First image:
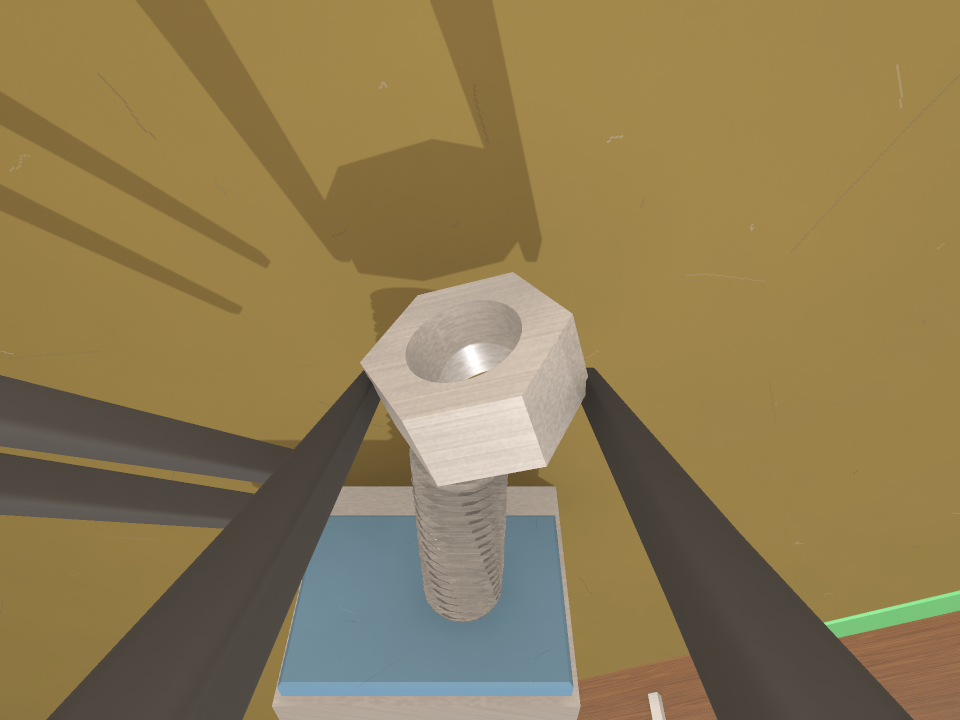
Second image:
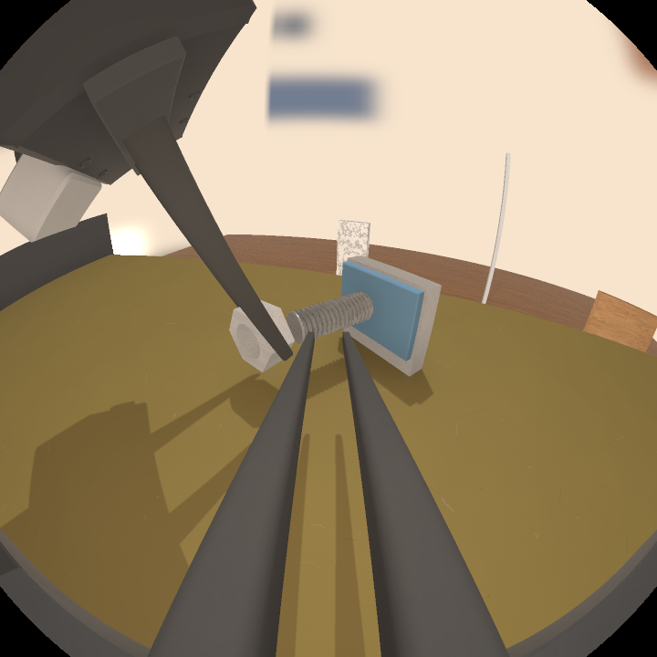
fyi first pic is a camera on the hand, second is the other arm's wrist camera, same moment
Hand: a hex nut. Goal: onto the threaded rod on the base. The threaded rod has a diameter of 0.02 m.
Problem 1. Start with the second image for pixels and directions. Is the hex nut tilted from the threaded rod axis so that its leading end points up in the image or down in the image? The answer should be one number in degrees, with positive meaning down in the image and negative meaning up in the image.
-9
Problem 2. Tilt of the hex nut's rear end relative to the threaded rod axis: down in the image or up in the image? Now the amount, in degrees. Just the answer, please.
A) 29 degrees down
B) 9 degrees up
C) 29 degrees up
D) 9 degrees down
D
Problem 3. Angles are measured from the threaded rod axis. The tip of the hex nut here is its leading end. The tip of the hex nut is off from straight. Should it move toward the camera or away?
toward
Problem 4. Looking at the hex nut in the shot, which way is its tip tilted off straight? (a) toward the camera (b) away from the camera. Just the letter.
b
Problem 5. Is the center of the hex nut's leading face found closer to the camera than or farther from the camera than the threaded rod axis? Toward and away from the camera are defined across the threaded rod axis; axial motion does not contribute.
farther
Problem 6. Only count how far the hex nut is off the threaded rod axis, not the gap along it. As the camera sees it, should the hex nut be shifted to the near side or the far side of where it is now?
the near side
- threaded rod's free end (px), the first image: [458, 447]
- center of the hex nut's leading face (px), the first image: [490, 407]
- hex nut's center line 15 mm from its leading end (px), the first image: [466, 347]
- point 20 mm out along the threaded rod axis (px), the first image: [455, 371]
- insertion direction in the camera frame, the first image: [0.00, 0.75, 0.66]
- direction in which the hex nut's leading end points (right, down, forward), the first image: [0.28, 0.72, 0.64]
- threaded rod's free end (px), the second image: [294, 328]
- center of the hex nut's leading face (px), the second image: [271, 329]
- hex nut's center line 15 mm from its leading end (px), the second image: [250, 340]
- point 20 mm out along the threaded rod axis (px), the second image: [261, 338]
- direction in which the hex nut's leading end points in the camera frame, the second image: [0.61, -0.39, 0.69]
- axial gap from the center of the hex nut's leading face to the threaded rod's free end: 11.3 mm
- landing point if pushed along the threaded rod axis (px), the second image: [289, 323]
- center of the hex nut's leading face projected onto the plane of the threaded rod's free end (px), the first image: [489, 448]
